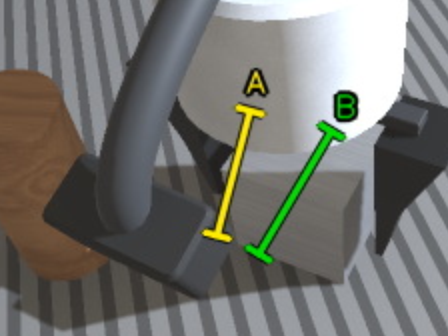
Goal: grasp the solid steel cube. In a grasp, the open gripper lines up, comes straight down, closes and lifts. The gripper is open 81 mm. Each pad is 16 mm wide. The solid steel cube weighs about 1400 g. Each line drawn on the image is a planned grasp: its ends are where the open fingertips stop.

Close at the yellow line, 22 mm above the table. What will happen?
It slips out as the fingers close.
